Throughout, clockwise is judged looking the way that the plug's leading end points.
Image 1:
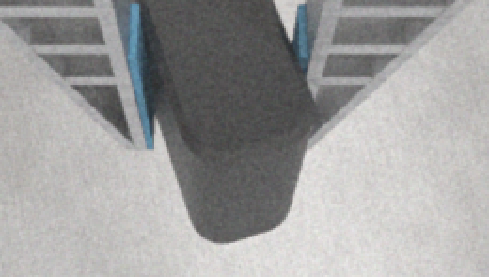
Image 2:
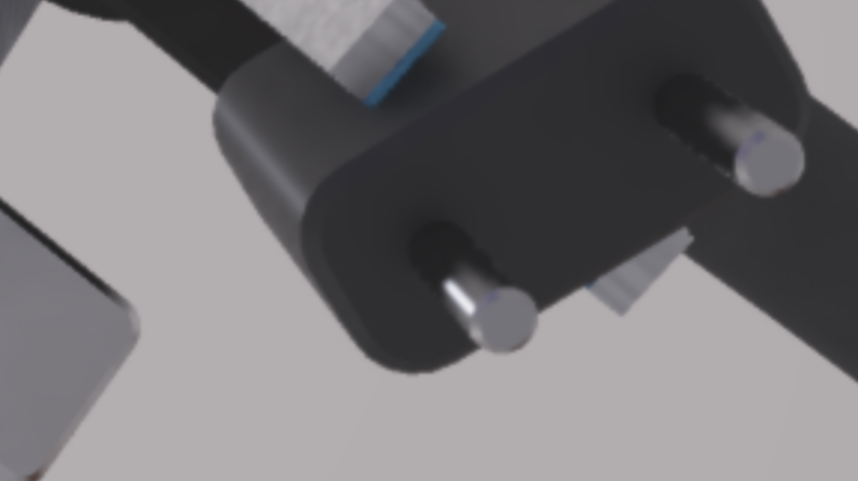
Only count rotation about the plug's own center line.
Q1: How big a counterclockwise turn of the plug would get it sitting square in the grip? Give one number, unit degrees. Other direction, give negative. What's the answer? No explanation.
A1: -18
